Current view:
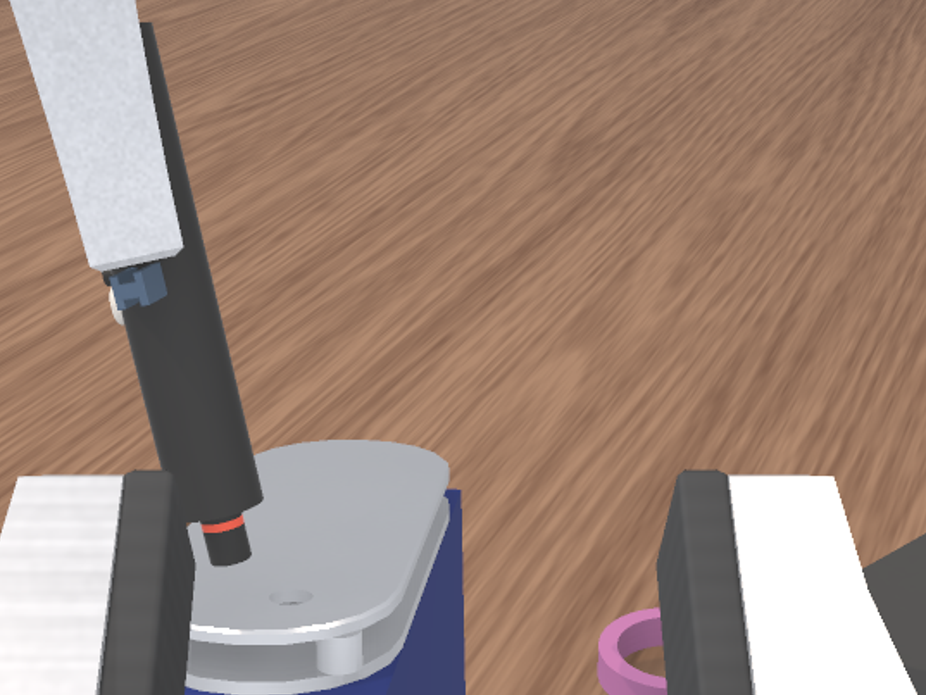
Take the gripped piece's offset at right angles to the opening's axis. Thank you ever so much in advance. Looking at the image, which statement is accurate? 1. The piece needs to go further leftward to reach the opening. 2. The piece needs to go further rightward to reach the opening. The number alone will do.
2
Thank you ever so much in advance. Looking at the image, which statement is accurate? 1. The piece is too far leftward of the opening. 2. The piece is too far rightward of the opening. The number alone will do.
1
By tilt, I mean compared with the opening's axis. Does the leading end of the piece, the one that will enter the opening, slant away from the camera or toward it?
toward
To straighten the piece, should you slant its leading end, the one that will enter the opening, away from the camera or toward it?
away
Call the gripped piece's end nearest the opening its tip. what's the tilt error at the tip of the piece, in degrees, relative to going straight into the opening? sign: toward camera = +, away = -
+4°
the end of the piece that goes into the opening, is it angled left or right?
right
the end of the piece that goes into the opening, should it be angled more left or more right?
left
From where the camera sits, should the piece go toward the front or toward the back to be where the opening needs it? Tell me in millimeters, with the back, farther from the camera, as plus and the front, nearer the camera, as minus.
+4.8 mm
